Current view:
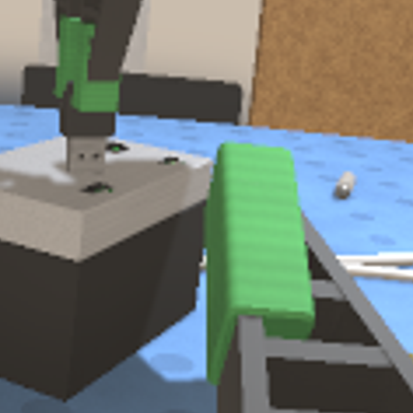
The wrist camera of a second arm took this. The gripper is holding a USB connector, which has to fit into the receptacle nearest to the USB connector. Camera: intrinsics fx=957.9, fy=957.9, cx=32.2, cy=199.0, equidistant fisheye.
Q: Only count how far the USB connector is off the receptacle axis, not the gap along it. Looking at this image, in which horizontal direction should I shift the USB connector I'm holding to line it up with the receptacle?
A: To the right.
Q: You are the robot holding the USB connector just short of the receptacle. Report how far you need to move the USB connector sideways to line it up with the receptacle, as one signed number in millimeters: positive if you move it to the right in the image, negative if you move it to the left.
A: +3.9 mm
